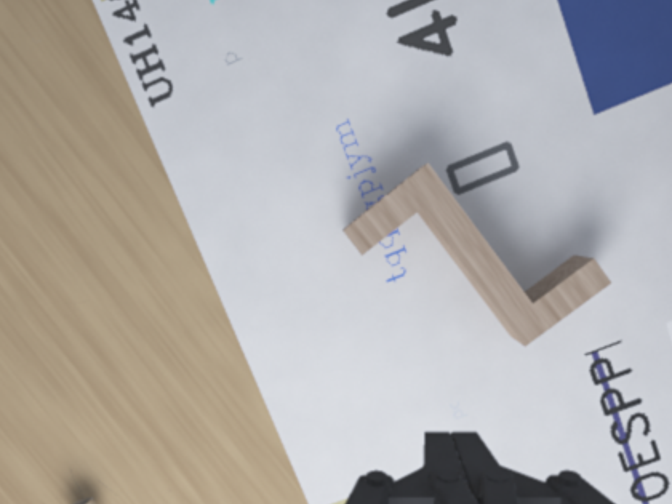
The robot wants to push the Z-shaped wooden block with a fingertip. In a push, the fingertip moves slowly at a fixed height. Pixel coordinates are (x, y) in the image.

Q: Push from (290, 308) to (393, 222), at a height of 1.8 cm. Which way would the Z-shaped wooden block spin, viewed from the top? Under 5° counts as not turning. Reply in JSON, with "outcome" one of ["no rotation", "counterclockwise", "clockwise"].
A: {"outcome": "clockwise"}
